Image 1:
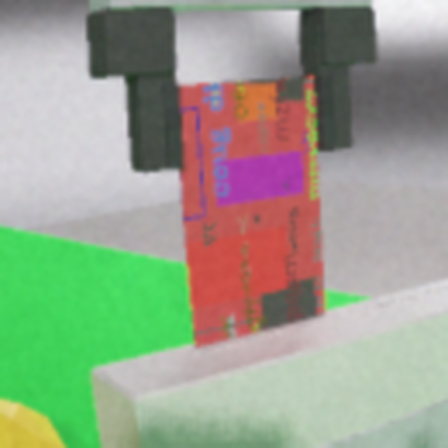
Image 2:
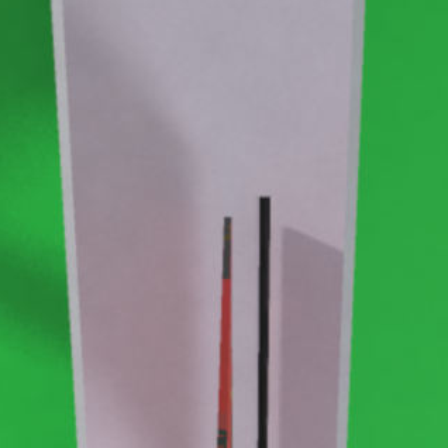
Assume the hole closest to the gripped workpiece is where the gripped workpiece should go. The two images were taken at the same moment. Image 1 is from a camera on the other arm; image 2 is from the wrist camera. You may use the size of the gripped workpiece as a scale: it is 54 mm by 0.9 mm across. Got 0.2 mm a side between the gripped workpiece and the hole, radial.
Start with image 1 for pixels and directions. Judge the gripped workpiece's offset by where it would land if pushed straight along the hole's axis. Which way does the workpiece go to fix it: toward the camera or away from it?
Away from the camera, 4 mm.
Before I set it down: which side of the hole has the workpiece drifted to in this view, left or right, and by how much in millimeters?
Right, 2 millimeters
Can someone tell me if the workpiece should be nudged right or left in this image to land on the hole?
It should be nudged left.
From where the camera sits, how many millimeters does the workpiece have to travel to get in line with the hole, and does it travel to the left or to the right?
2 mm, to the left
